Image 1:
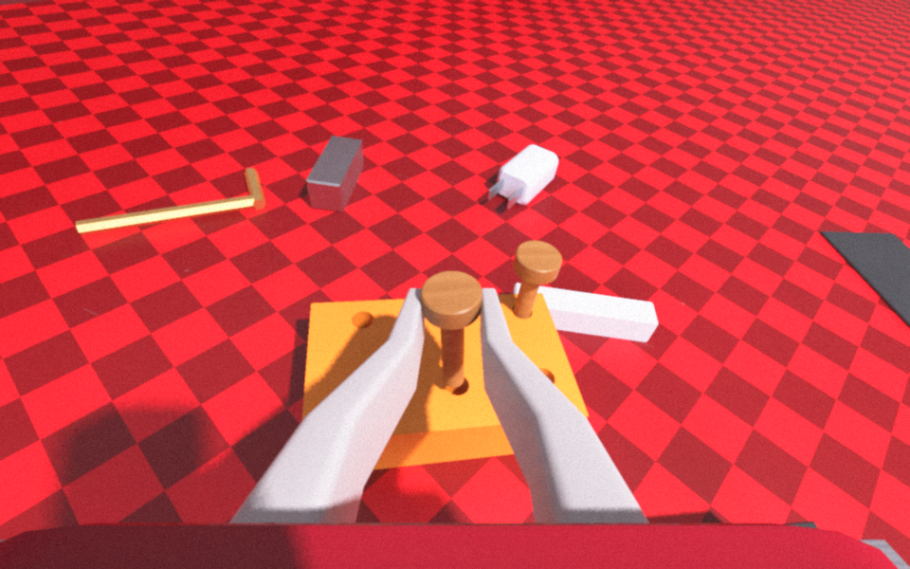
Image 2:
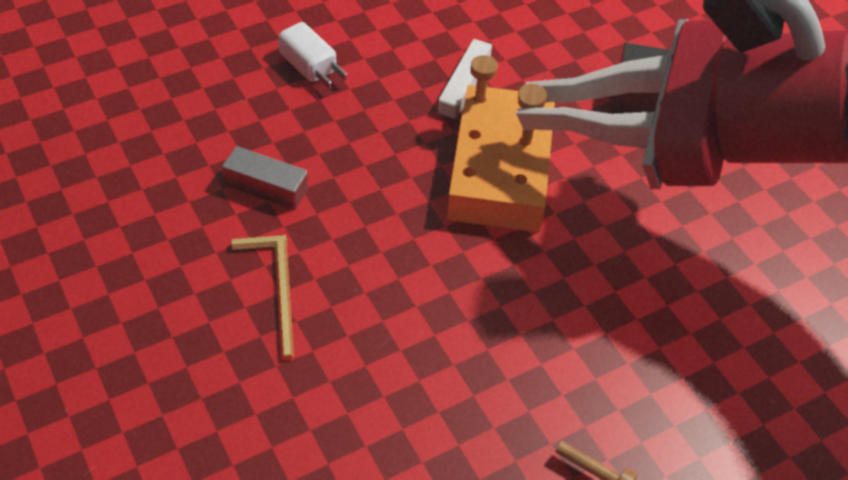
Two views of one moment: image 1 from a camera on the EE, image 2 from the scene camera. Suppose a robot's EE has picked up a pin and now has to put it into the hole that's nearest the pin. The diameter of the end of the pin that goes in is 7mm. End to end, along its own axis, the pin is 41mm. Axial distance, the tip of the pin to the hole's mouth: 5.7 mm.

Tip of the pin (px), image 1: [453, 378]
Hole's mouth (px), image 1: [457, 384]
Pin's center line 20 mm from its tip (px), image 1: [452, 340]
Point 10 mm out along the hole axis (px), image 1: [460, 368]
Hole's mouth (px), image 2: [524, 141]
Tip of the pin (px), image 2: [527, 137]
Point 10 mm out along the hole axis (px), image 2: [526, 129]
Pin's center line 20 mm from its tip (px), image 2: [529, 116]
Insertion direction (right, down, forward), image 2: [-0.04, 0.61, 0.79]
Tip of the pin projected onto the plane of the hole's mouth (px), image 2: [526, 143]
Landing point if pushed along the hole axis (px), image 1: [451, 387]
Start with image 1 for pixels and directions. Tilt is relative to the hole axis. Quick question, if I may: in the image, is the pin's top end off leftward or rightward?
It is off 6° leftward.
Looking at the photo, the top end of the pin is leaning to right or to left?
left
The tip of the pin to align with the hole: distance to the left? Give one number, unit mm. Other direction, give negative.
-1.6
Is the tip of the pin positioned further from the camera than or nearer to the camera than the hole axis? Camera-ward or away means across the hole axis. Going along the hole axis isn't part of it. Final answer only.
Nearer
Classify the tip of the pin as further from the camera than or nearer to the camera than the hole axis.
Nearer
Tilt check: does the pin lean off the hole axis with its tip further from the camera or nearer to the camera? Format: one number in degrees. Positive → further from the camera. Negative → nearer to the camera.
0
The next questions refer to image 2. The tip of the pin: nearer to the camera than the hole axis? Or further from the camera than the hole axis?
Nearer
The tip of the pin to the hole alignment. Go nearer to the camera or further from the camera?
Further
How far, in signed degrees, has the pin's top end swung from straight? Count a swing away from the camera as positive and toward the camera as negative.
-6°
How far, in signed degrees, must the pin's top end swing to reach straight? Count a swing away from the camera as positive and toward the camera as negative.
+6°
